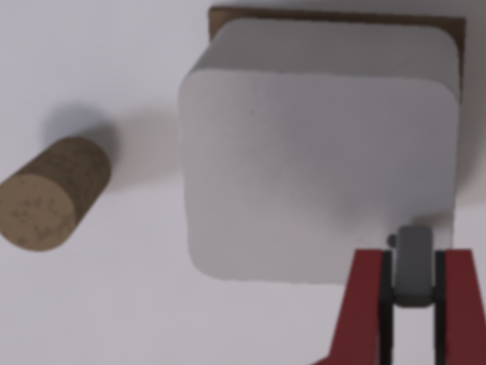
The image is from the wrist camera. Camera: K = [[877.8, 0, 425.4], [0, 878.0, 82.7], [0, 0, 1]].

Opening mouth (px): (404, 241)
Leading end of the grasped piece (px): (414, 231)
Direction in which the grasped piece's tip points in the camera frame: [0.00, -0.37, 0.93]
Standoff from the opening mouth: 0.25 cm
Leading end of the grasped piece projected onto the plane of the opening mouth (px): (415, 225)
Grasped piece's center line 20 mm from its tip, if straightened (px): (412, 287)
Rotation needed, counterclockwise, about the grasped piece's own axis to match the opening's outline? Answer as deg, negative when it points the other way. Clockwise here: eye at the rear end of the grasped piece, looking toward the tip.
-2
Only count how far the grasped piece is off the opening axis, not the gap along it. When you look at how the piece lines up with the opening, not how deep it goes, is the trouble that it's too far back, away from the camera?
No
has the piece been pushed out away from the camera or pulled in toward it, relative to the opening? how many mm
pulled in toward the camera, 4.2 mm
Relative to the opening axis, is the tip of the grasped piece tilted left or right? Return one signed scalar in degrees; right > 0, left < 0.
-1
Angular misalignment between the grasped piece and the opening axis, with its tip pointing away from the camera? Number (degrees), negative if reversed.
0
